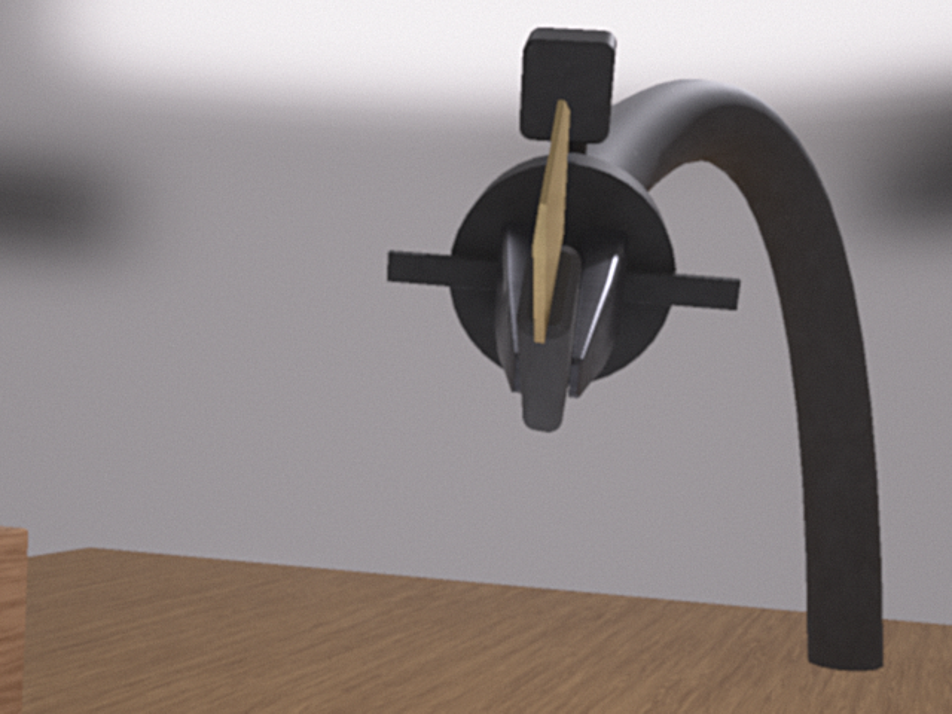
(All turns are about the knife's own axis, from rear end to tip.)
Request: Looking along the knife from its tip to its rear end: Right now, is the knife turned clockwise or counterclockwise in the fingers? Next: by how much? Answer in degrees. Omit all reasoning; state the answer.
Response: 3.9° clockwise
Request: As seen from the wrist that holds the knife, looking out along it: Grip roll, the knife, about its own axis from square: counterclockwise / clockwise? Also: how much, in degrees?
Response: 3.9° counterclockwise
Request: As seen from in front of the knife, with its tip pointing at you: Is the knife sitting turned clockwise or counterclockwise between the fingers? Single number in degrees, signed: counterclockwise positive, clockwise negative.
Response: -3.9
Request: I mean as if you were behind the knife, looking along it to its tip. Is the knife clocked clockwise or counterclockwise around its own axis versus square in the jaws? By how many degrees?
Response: 3.9° counterclockwise
